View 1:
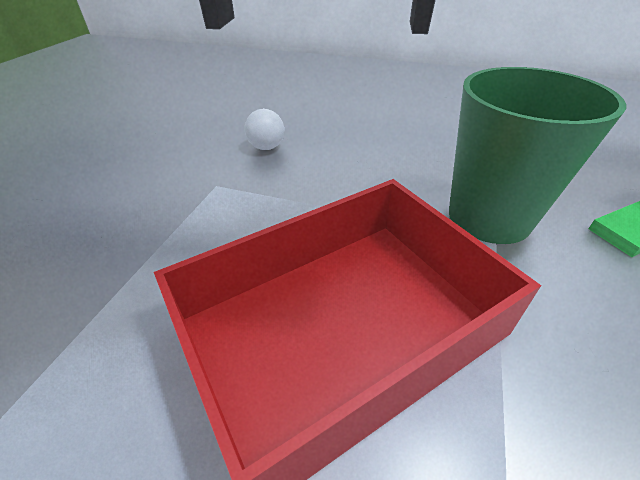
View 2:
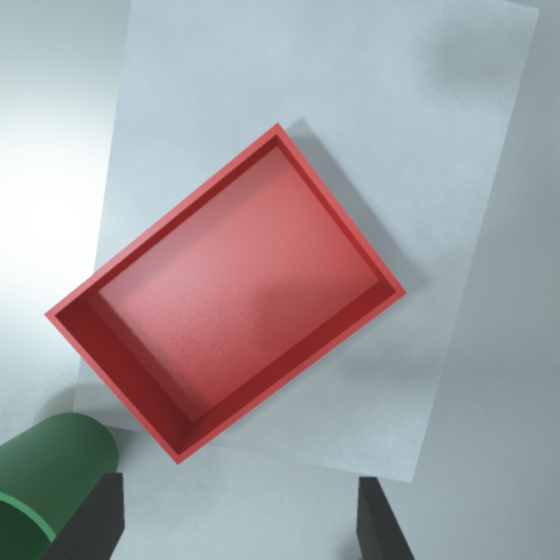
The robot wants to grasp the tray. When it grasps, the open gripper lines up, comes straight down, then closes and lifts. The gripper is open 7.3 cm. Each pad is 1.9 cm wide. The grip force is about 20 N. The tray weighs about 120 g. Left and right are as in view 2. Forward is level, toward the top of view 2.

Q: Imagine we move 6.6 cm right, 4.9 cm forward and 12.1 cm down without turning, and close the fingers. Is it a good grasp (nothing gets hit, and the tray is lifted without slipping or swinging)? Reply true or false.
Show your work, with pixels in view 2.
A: Open fingertips: [309, 285] and [437, 287]
Their height above the table: 2.3 cm
Way in: clear.
The fingers overlap it by 2.0 cm from their tips.
Width at the pads: 1.7 cm
Once gripped, the pads press on it about 20° from head-on.
Weight: about 120 g
Center of mass: [230, 294], 8.9 cm horizontally from the middle of where it's gripped
The pads can hold that.
Answer: true
